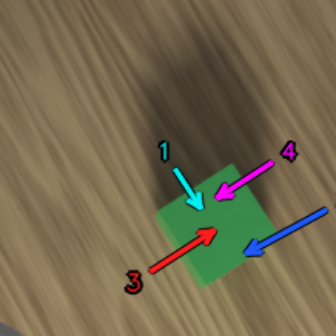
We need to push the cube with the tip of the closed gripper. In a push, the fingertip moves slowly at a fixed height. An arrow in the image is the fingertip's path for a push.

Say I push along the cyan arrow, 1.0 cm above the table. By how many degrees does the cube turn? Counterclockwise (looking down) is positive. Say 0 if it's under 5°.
0
